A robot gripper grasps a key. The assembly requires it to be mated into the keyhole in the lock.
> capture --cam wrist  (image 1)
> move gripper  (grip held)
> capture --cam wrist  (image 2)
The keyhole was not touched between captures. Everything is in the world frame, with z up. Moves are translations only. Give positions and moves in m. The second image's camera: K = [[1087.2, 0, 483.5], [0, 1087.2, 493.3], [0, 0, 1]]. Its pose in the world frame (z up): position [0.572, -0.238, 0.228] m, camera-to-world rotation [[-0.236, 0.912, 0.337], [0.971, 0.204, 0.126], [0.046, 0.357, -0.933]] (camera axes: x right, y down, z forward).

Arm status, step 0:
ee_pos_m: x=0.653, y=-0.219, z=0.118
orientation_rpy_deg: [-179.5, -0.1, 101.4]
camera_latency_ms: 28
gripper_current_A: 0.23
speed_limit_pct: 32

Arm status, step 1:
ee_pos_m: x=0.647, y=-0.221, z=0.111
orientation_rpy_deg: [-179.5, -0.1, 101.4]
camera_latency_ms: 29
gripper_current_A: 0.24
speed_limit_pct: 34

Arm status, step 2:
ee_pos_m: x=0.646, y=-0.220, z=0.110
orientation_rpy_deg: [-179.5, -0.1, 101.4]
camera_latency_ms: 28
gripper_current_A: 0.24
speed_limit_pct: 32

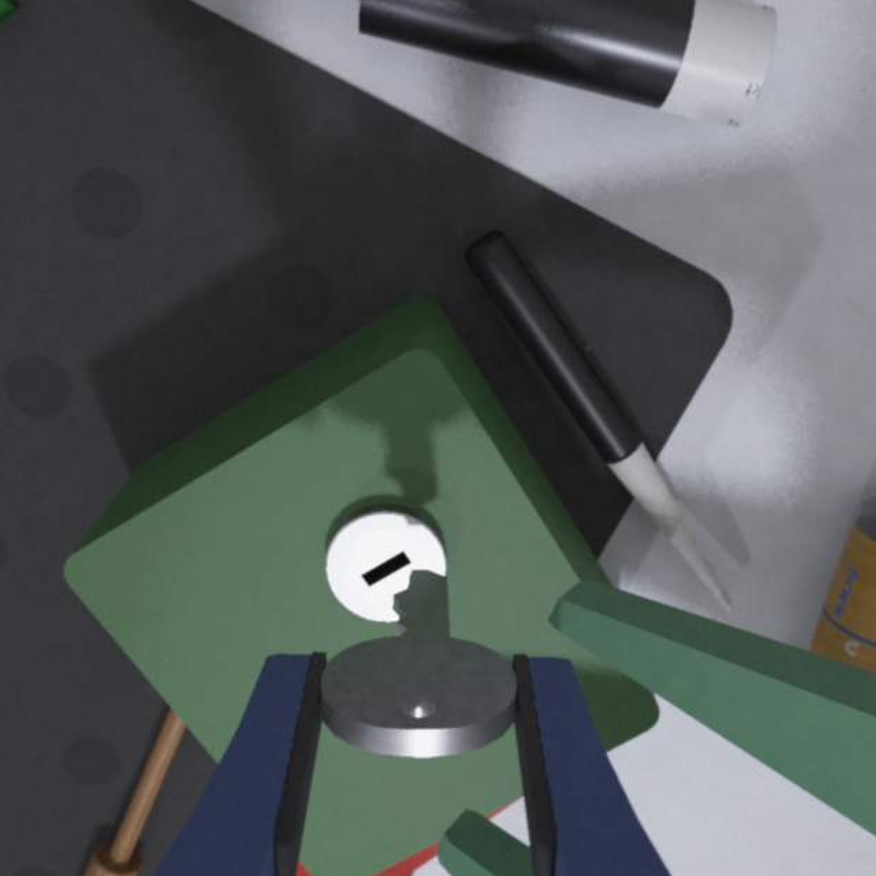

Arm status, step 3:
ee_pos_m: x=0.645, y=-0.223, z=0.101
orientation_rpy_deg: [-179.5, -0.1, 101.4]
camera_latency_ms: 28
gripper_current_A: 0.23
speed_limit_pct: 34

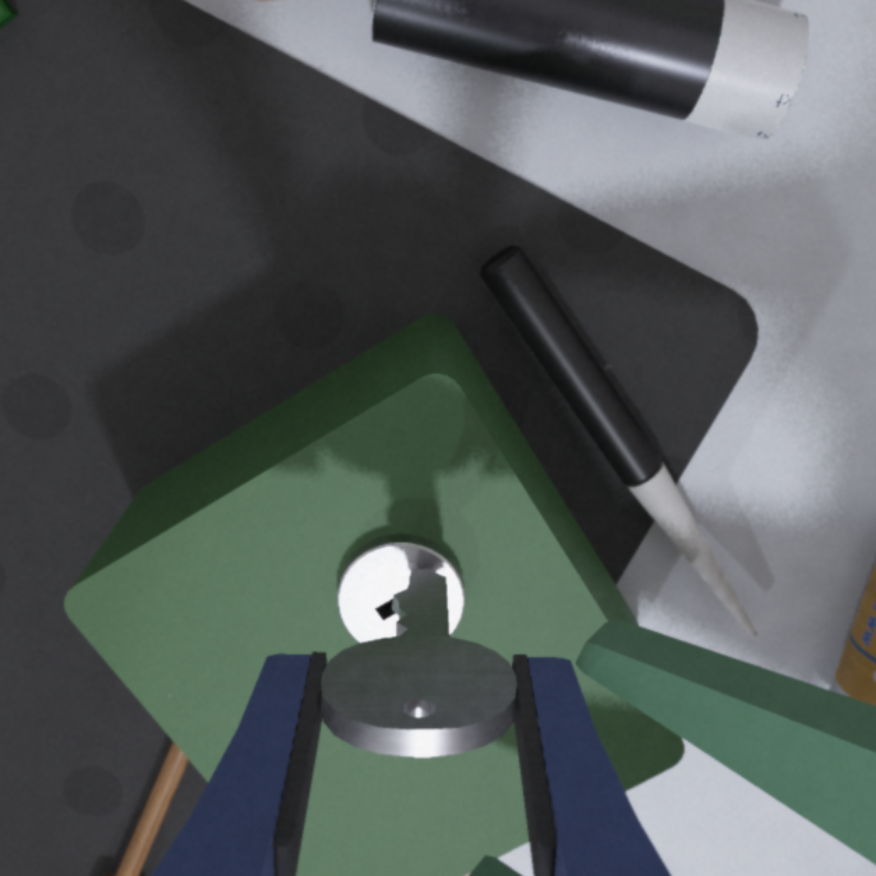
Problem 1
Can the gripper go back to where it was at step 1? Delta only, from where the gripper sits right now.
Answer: x=0.002, y=0.002, z=0.010
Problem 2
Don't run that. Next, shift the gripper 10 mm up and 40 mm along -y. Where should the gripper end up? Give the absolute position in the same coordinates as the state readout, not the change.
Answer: x=0.645, y=-0.263, z=0.111
